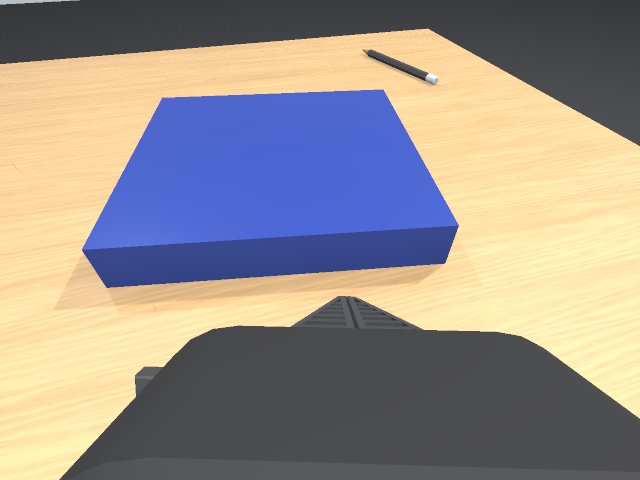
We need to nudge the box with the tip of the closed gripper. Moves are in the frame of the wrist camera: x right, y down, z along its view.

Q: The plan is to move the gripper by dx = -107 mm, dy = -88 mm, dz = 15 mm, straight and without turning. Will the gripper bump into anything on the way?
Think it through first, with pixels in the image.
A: Path of the gripper's tip: (346, 307) to (140, 136)
Height above the table: 16 mm to 68 mm
Nothing is in the way.
Answer: No.

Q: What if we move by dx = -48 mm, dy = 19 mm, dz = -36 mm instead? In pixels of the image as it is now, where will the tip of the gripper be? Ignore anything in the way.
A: (229, 374)

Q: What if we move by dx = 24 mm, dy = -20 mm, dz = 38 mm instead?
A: (382, 261)

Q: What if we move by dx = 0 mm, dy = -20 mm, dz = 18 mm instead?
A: (343, 263)
